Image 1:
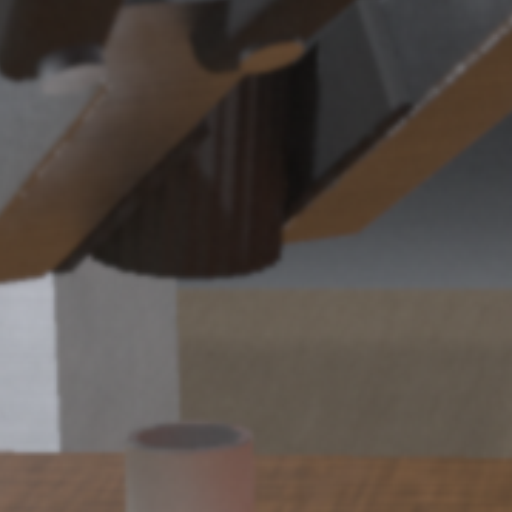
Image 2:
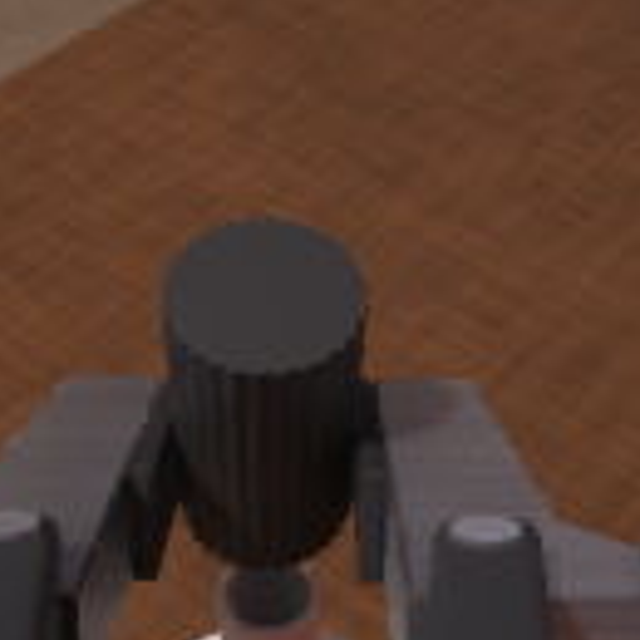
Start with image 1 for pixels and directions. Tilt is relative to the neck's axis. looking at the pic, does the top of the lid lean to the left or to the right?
right
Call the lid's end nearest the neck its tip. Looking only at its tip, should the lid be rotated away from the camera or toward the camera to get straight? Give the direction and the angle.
Toward the camera, 6°
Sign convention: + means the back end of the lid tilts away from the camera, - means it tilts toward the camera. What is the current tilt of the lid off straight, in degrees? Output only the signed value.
-6
